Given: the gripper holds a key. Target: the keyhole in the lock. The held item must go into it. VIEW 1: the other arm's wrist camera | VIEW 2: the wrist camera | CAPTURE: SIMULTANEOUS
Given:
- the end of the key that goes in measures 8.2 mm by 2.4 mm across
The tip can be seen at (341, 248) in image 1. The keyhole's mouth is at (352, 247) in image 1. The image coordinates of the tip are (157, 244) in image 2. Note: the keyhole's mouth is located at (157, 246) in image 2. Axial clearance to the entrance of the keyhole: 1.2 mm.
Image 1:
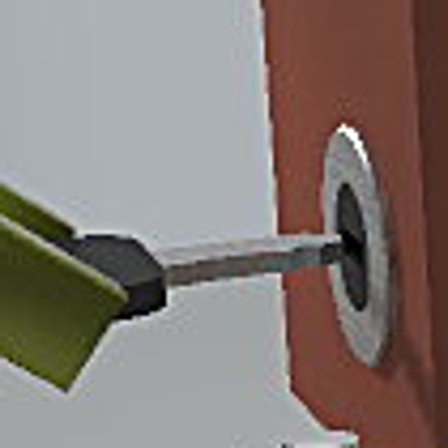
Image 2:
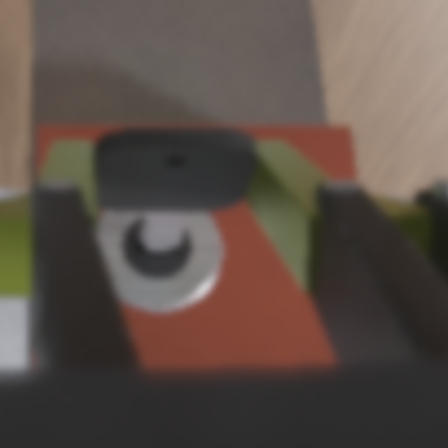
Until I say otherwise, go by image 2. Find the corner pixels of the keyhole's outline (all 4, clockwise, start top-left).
(134, 239), (178, 239), (179, 253), (135, 253)

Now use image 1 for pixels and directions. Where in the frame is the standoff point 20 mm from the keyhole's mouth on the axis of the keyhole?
(167, 268)

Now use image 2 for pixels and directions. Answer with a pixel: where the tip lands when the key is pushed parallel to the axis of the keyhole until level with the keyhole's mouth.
(157, 246)

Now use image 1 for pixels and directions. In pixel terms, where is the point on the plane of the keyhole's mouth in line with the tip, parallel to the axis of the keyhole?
(352, 246)

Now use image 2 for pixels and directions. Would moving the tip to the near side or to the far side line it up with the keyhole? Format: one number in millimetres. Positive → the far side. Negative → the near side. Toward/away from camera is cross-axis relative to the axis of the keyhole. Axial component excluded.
0

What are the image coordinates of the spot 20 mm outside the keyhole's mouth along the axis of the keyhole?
(165, 207)

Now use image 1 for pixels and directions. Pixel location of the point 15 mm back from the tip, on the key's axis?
(203, 264)

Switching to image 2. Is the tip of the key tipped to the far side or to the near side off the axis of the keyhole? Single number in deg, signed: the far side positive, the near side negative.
0

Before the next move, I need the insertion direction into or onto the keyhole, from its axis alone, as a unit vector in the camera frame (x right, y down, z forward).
[0.00, 0.45, 0.89]

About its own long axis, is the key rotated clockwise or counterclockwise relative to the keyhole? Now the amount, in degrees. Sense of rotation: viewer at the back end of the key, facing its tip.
0°
